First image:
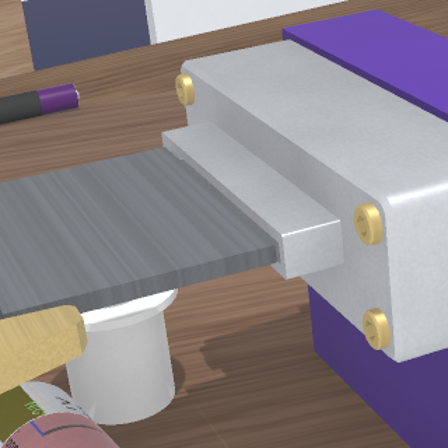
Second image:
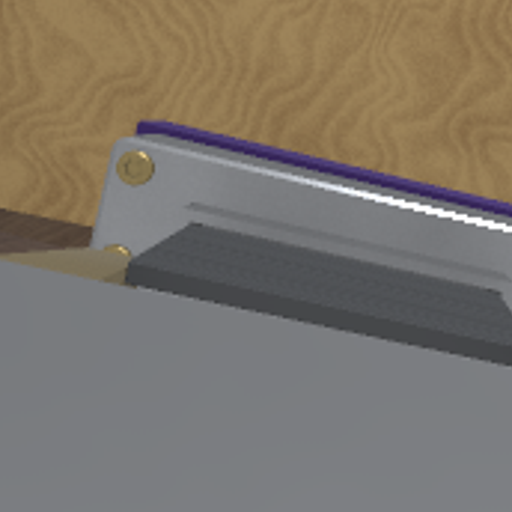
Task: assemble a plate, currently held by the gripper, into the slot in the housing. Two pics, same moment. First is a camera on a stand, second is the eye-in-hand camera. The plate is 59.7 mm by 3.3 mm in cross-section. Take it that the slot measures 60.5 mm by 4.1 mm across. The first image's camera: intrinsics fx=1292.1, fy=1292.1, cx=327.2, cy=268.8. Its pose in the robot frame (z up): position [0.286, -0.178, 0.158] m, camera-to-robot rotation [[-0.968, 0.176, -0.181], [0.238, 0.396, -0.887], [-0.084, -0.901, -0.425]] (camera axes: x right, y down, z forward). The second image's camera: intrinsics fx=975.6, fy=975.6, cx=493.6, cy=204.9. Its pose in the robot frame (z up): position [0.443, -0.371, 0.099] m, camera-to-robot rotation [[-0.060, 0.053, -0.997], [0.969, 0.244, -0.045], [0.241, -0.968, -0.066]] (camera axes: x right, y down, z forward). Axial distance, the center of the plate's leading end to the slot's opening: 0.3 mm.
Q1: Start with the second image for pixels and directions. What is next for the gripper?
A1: It's lined up and straight, so slide it straight in.
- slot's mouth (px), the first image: (217, 198)
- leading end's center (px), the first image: (215, 198)
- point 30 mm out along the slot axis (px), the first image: (62, 236)
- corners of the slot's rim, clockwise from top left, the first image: (165, 143), (278, 242), (281, 265), (168, 162)
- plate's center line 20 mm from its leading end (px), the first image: (113, 223)
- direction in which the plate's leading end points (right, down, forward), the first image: [0.91, -0.24, 0.35]
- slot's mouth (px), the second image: (346, 267)
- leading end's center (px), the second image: (346, 268)
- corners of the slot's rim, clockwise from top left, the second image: (189, 221), (502, 291), (497, 312), (184, 242)
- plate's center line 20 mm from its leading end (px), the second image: (342, 286)
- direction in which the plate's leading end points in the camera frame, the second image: [-0.12, -0.09, 0.99]
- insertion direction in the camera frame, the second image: [-0.13, -0.10, 0.99]
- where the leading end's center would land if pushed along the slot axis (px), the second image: (346, 267)
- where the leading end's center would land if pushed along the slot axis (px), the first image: (217, 198)
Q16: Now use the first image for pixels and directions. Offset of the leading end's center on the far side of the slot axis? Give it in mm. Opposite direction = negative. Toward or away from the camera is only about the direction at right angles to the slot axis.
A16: 0
